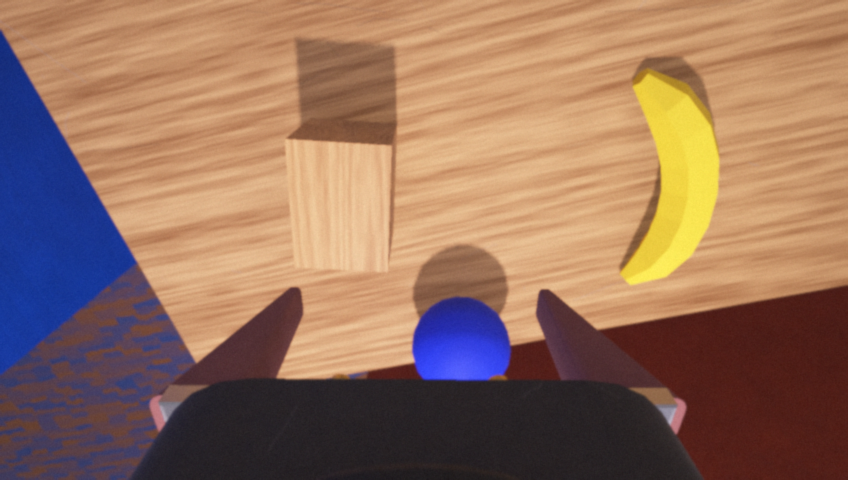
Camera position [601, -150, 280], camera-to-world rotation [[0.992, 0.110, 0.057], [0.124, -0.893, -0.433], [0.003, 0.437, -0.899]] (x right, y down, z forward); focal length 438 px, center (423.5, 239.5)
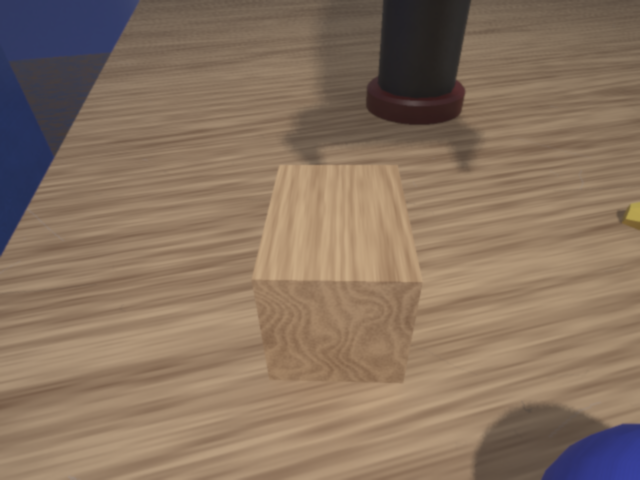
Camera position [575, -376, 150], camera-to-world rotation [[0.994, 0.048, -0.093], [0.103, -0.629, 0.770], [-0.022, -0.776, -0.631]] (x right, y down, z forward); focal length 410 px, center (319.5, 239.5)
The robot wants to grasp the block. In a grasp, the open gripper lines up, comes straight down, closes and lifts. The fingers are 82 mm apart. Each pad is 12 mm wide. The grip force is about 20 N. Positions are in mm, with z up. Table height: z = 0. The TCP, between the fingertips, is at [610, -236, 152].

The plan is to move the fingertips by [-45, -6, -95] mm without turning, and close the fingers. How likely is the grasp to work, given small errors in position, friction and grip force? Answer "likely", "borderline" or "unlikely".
borderline

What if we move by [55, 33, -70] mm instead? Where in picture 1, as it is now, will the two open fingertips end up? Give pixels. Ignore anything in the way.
[459, 168] and [633, 170]
